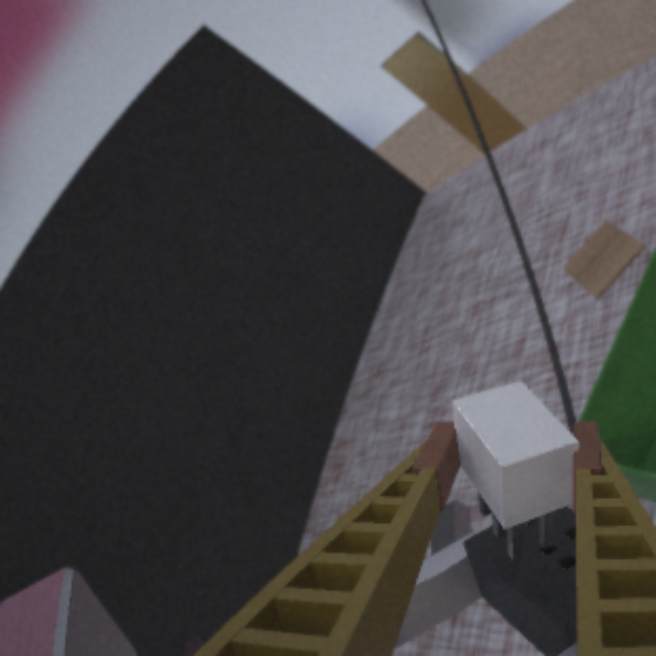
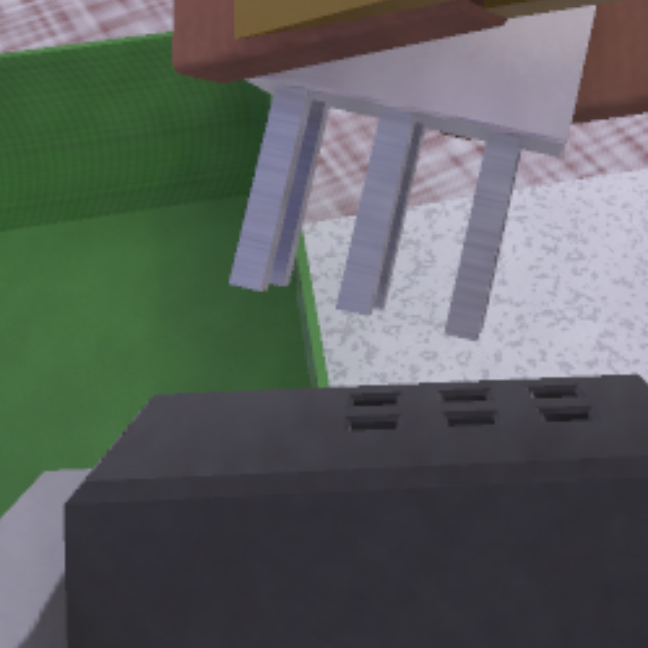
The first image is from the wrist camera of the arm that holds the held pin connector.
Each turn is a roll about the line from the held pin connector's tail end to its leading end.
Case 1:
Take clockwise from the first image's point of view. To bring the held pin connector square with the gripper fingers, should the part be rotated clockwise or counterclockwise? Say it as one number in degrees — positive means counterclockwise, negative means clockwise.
-31.0
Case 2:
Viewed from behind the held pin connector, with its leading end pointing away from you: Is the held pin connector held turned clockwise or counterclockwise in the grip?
counterclockwise
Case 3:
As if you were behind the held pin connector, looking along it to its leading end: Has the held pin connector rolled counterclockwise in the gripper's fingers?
yes
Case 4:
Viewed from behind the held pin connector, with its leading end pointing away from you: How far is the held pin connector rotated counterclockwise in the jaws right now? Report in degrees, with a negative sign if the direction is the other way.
31.0
